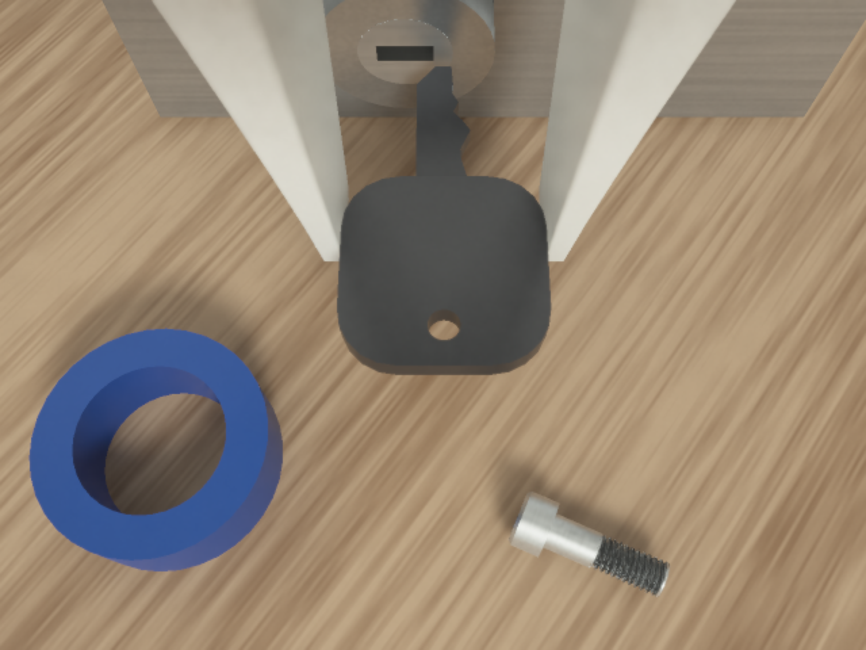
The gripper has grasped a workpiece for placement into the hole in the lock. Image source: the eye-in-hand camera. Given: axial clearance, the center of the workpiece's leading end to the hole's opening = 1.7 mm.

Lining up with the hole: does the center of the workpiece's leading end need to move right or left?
left

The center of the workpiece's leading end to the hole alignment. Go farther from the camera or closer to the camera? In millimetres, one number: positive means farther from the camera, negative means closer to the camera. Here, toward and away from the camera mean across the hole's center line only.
-1.8

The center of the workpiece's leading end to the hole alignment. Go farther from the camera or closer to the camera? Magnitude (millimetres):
1.8 mm closer
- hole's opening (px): x=405, y=53
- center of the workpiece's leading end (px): x=443, y=72
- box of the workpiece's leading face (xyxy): [435, 66, 451, 77]
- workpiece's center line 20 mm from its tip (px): x=443, y=195
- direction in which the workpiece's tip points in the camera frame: [0.00, -0.92, 0.39]
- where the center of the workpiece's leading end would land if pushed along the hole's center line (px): x=443, y=62
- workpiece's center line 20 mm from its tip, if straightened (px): x=443, y=195
